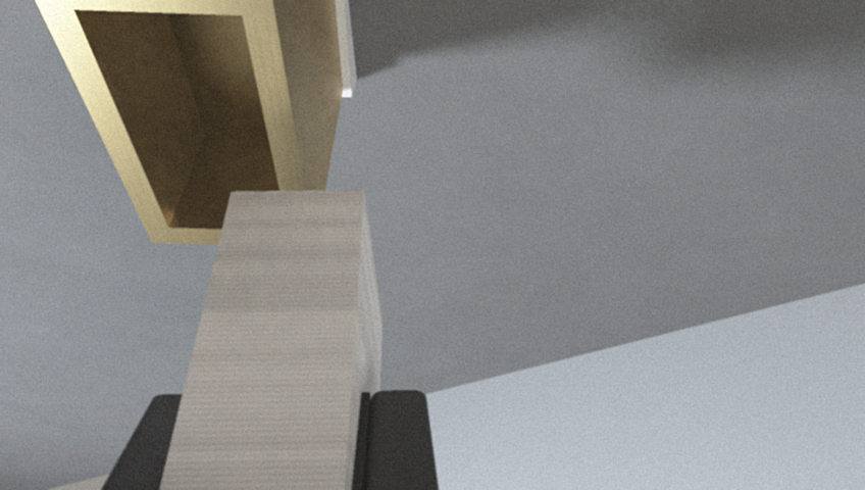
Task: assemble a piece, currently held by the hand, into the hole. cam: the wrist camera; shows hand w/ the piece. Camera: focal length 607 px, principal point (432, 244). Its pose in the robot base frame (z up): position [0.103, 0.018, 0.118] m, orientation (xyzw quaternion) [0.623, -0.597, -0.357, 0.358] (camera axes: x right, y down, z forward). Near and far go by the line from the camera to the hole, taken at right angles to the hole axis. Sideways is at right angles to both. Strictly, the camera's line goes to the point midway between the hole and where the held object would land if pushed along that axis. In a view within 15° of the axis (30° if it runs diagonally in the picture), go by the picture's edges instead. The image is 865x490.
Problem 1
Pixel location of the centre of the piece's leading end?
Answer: (318, 264)

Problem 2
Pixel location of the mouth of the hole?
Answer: (199, 139)

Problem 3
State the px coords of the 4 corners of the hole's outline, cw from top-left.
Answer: (73, 9), (242, 15), (288, 231), (168, 227)

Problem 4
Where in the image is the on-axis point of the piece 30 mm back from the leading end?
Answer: (299, 430)

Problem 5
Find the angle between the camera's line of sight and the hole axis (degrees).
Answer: 44 deg

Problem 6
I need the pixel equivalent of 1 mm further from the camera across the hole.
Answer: 4.6

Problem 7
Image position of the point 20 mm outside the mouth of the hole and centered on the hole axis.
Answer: (161, 232)

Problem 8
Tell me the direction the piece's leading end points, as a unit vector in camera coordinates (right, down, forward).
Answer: [-0.02, -0.80, 0.60]

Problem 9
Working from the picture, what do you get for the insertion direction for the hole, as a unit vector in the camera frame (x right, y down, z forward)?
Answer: [0.01, -0.76, 0.65]

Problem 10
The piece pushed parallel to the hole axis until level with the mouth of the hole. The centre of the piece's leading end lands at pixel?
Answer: (324, 231)

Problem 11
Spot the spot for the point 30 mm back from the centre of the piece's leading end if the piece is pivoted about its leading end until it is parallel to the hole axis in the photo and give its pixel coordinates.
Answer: (291, 424)

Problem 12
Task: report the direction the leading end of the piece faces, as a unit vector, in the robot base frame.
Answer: [-0.13, 0.03, -0.99]

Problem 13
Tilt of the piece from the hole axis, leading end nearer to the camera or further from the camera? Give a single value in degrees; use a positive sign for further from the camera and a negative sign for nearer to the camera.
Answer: -3

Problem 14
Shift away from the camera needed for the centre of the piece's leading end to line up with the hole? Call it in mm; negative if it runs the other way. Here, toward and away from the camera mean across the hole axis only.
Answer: -13.8

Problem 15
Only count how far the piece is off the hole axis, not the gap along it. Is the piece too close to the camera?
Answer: No.

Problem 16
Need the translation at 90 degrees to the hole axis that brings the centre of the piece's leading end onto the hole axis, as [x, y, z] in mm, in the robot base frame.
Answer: [20.8, 17.8, -4.3]

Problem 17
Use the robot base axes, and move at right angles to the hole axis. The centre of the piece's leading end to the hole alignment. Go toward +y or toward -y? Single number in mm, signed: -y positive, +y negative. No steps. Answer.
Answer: -17.8

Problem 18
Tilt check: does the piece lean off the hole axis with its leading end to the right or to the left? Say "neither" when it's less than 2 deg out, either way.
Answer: left

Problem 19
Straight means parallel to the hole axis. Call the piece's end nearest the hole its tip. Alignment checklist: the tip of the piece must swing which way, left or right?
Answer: right

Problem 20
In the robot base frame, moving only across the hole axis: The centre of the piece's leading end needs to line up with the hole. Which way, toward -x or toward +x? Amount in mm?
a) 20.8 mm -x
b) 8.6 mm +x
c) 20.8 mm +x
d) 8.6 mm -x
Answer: c
